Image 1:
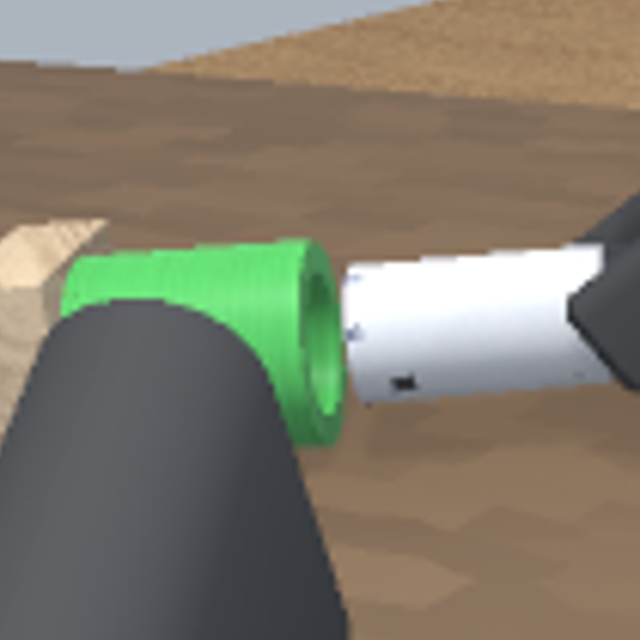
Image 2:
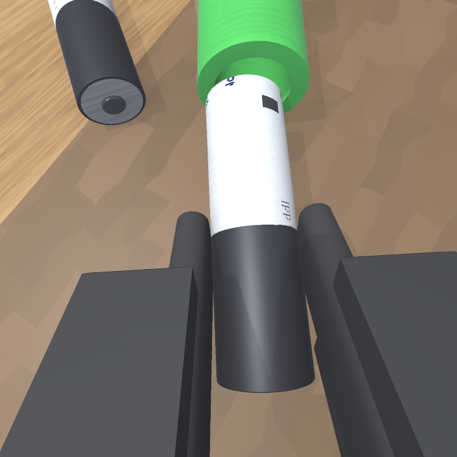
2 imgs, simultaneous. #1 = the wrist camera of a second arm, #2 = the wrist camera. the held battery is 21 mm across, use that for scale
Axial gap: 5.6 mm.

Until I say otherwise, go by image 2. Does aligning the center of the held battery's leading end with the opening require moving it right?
yes
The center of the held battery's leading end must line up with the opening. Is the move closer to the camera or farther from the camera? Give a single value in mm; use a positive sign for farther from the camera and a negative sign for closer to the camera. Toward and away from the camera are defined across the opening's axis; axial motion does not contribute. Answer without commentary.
2
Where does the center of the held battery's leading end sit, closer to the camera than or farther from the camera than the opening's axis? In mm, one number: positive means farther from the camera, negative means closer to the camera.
-2
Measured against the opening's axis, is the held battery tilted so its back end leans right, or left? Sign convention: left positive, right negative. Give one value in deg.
-2
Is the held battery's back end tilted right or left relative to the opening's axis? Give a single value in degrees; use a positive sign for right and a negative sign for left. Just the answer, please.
2
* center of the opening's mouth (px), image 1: (323, 343)
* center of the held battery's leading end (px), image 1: (355, 335)
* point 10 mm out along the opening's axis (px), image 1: (388, 338)
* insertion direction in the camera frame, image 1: [-1.00, 0.08, -0.03]
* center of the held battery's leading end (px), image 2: (243, 102)
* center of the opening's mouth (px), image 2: (252, 89)
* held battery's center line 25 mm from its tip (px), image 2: (249, 185)
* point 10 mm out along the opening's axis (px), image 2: (253, 119)
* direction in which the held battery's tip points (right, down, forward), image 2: [-0.05, -0.97, 0.25]
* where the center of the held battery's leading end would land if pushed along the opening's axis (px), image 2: (242, 85)
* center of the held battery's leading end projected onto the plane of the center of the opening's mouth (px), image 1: (318, 338)
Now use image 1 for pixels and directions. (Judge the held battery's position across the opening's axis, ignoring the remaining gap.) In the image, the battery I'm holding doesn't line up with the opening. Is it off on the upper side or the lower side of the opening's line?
upper
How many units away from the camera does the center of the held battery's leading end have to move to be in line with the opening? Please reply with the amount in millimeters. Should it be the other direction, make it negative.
3
